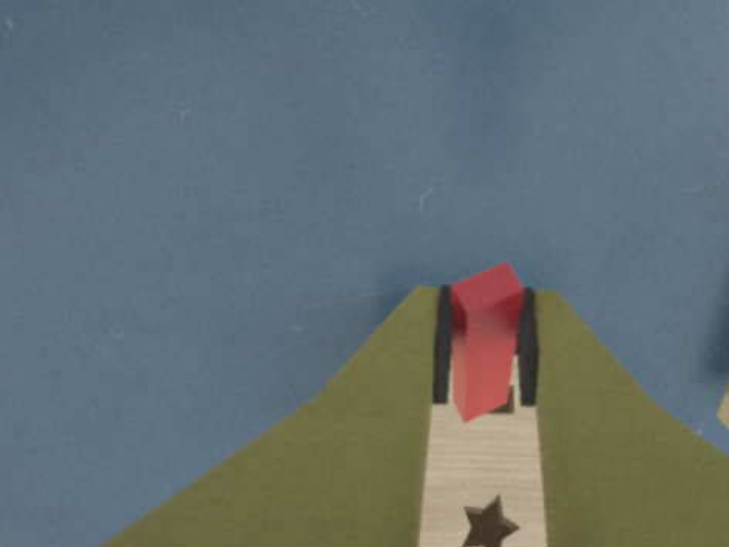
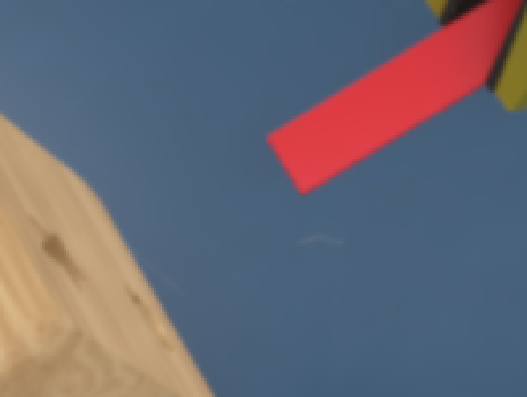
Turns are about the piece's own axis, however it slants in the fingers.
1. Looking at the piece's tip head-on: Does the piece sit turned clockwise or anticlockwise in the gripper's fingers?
clockwise
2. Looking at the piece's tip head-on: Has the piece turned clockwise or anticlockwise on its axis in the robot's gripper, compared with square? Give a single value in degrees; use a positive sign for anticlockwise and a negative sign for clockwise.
-28
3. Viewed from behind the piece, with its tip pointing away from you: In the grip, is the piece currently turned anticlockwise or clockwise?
anticlockwise
